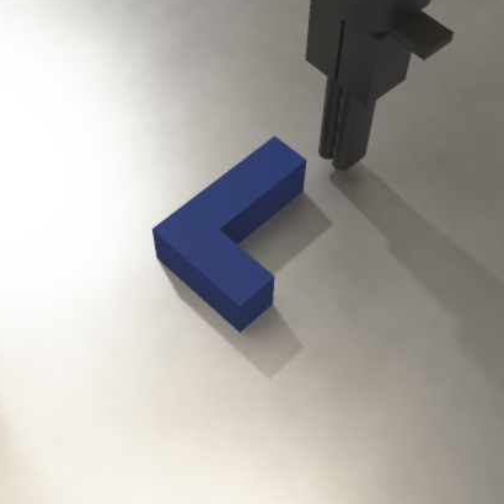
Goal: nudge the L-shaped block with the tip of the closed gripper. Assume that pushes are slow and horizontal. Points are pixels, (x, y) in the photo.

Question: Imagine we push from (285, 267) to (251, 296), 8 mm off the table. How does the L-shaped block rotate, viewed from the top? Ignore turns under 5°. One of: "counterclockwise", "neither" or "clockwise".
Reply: clockwise
